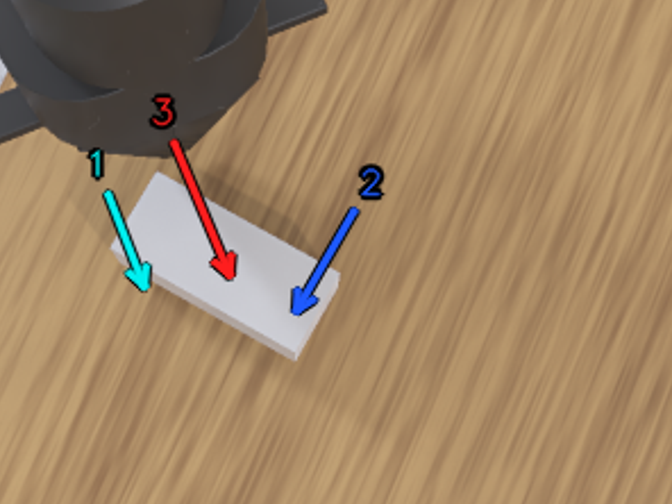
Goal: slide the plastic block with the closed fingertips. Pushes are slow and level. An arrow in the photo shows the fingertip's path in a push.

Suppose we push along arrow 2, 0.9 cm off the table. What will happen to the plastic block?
It slides, and turns clockwise by about 30° (seen from above).
